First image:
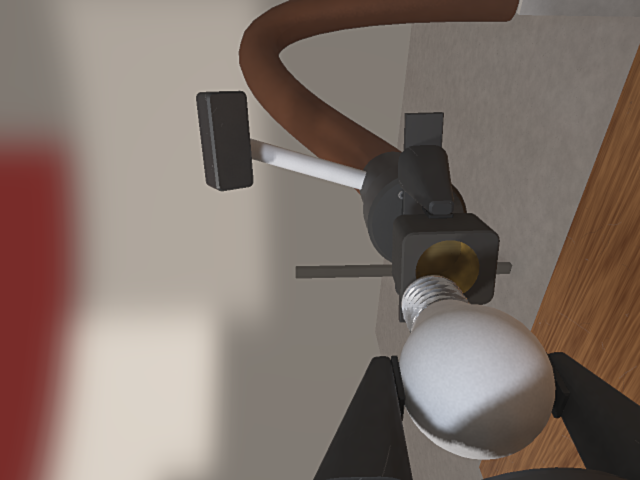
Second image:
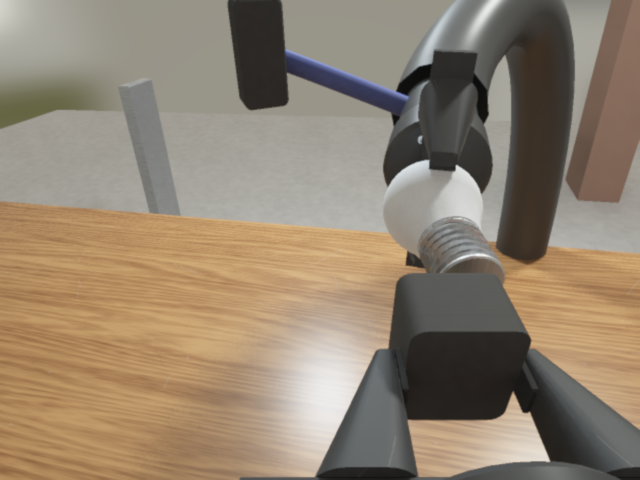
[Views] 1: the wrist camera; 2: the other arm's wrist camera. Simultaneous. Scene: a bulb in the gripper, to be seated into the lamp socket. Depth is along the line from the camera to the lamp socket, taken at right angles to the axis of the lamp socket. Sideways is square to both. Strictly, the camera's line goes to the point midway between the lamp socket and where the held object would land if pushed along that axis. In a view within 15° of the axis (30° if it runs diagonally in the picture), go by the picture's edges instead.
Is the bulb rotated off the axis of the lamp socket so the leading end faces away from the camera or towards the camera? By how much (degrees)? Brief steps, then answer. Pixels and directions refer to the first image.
If it were straight, the bulb would be seen about 30° from end-on
It's seen about 28° from end-on
Its rear end leans 30 - 28 = 2° towards the camera, so its leading end points away from the camera
=> 2° away
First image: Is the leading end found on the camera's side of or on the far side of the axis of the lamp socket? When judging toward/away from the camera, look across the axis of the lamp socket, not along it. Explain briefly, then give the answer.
The first image: leading end at x=431, y=302, lamp socket at x=447, y=270
The second image: leading end at x=470, y=284, lamp socket at x=440, y=315
Let g be the gap along the axis, d the offset away from the first image's camera, and s the offset to the right in the first image
s ≈ -12.4 mm
In the first image it looks 7.8 mm out along the axis: 0.47 g + 0.88 d + 0.06 s = 7.8
In the second image it looks 7.3 mm out along the axis: 0.71 g - 0.55 d - 0.44 s = 7.3
Solving: g = 7.2 mm, d = 5.9 mm
=> far side
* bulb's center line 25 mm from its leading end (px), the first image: x=446, y=331
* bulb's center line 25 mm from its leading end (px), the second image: x=450, y=245
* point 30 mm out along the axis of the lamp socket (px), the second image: x=423, y=264
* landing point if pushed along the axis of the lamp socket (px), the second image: x=476, y=298
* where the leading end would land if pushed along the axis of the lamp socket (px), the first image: x=427, y=294
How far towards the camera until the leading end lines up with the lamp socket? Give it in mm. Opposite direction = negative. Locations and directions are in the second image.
-2.5
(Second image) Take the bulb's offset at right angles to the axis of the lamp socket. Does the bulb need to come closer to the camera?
No.
